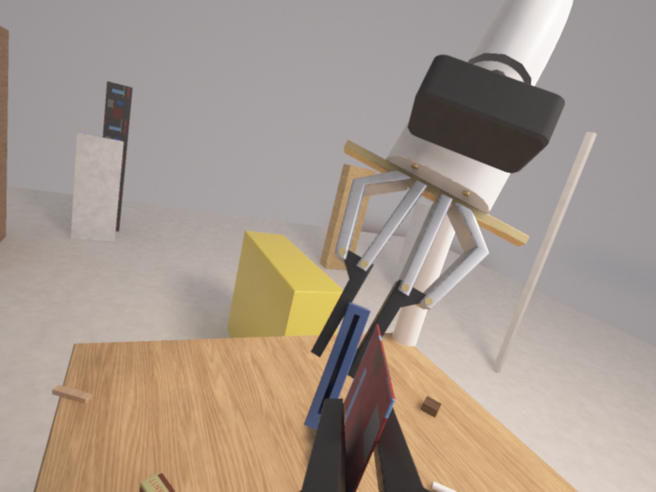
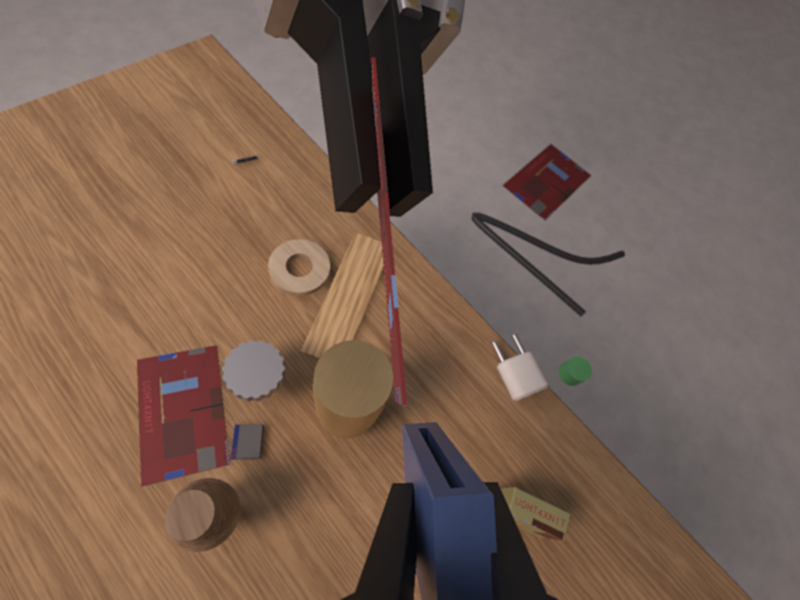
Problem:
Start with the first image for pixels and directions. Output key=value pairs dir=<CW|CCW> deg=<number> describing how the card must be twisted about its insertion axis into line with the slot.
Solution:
dir=CCW deg=1.8

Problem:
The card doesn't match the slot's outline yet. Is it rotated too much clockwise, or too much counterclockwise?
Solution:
It's rotated too much clockwise.

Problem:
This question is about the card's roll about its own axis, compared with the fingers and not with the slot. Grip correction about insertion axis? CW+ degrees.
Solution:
-25.6°

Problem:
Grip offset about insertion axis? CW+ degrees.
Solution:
+25.6°

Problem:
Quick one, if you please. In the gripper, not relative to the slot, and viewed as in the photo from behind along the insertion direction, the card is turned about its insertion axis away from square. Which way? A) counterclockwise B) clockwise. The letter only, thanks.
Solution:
B

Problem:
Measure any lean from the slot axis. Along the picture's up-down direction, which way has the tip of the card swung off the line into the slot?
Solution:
Upward

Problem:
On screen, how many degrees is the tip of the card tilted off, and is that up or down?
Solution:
8.6°, up

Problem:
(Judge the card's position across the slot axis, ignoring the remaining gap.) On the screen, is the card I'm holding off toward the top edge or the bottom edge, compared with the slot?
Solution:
bottom

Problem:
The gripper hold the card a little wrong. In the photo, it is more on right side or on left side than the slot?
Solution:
Right side
